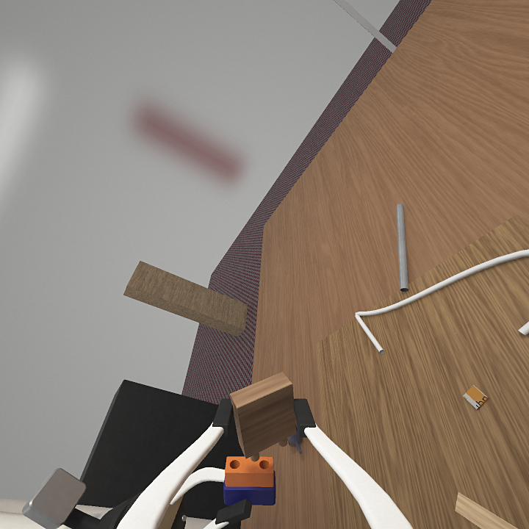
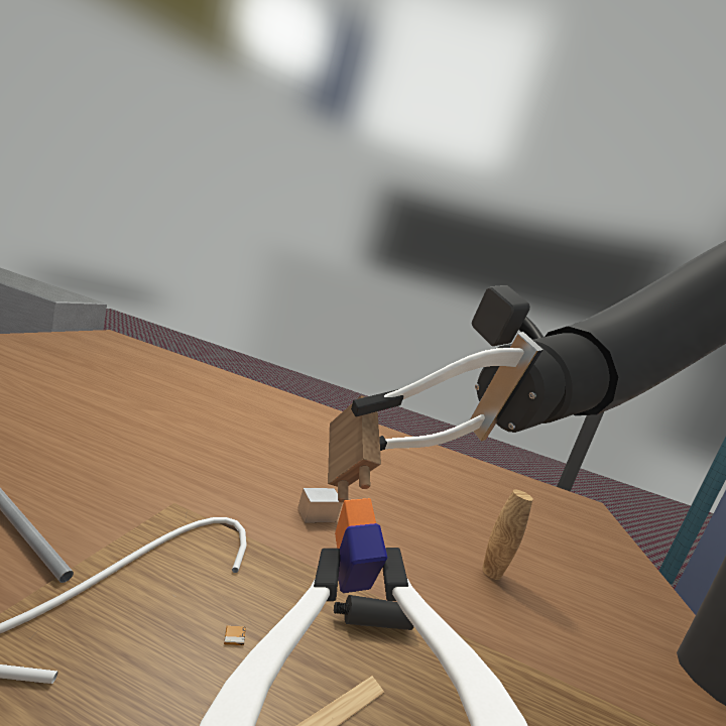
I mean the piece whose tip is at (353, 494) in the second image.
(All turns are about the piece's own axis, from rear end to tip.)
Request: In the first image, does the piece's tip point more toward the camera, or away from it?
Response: Away
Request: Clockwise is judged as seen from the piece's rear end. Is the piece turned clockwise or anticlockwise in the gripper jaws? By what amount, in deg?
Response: Anticlockwise, 25.3°
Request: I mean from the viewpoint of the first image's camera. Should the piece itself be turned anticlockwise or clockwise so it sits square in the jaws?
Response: Clockwise
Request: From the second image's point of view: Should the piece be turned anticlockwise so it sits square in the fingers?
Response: Yes
